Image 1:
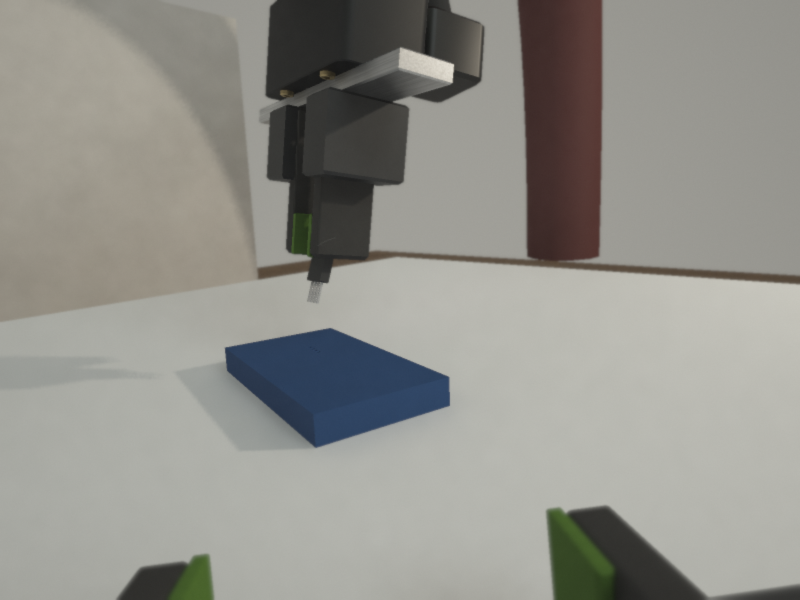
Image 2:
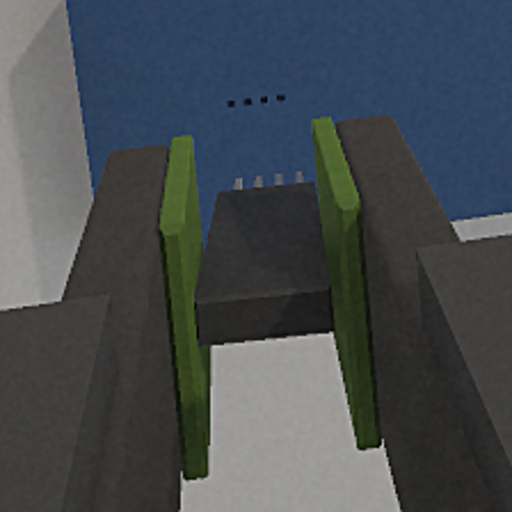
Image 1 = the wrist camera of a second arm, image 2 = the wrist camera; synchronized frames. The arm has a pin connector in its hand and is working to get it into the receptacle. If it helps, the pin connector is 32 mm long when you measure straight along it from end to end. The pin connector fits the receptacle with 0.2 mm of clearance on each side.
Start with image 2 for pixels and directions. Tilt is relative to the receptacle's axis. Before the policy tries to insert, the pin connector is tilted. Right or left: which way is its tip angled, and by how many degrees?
Right, 3 degrees
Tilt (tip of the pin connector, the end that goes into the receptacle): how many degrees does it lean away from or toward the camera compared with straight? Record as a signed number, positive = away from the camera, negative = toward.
19°
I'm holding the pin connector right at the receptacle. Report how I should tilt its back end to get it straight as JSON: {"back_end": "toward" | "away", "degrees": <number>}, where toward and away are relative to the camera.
{"back_end": "away", "degrees": 19}
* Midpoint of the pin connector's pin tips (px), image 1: [312, 302]
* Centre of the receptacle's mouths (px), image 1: [314, 349]
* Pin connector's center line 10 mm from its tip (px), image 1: [318, 275]
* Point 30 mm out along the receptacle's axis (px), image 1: [308, 269]
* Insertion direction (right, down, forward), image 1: [0.04, 0.98, 0.18]
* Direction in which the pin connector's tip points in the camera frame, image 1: [-0.20, 0.98, -0.07]
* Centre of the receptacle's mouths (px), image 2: [255, 101]
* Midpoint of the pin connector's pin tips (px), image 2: [269, 178]
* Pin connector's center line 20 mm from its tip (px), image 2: [266, 250]
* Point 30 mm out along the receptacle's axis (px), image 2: [273, 259]
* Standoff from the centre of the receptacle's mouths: 17.7 mm
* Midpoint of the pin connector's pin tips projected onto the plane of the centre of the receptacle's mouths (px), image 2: [259, 99]
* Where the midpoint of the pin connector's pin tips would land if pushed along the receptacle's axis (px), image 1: [315, 349]
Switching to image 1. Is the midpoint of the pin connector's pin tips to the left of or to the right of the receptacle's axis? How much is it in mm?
Right, 0.6 mm
